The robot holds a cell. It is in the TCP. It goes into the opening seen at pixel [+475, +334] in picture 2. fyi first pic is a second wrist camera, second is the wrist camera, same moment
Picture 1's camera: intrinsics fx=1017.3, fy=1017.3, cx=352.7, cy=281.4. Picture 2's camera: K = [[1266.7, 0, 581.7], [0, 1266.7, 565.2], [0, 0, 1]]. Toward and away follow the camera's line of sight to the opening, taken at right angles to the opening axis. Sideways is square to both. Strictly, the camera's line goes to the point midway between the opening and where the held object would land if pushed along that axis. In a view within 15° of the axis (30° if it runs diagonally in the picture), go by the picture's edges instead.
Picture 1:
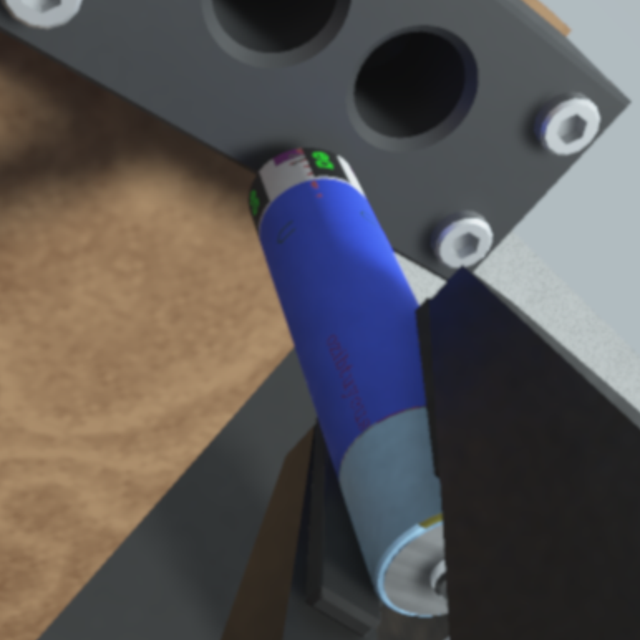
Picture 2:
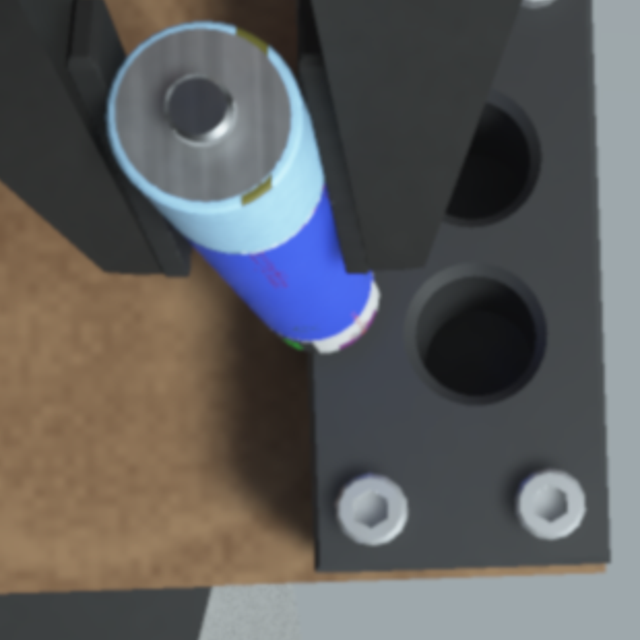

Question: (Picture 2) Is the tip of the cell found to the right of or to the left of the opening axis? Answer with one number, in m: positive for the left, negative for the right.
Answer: 0.014
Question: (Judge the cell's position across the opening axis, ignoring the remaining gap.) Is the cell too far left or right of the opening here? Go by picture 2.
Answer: left
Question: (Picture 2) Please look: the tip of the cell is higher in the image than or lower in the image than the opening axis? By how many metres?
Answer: 0.003 m higher
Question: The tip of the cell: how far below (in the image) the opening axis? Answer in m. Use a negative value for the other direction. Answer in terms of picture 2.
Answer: -0.003
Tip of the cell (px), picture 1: (301, 194)
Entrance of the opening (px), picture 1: (413, 91)
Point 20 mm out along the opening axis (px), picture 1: (489, 205)
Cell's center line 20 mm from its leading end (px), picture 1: (356, 325)
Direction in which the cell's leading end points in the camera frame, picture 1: [-0.26, -0.59, 0.76]
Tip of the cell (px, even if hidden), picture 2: (319, 294)
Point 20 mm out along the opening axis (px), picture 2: (470, 284)
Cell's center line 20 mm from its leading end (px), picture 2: (280, 233)
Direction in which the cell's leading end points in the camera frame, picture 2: [-0.06, 0.01, 1.00]
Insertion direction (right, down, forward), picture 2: [-0.06, 0.01, 1.00]
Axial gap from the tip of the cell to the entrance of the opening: 0.002 m
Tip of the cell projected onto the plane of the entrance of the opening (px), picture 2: (322, 299)
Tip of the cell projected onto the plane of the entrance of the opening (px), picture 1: (297, 182)
